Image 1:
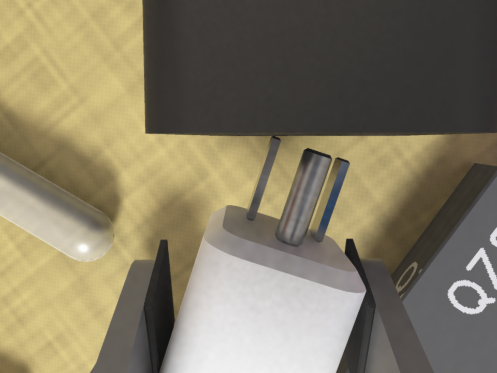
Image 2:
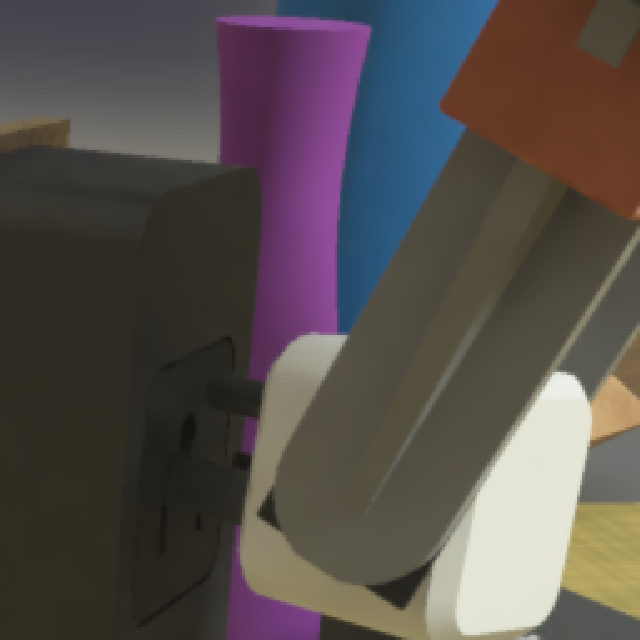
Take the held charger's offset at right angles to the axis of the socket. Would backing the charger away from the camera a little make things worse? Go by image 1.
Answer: No
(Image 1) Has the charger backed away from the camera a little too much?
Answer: No
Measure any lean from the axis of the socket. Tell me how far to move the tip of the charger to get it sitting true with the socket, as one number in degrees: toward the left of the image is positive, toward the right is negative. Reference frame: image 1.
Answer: 18°
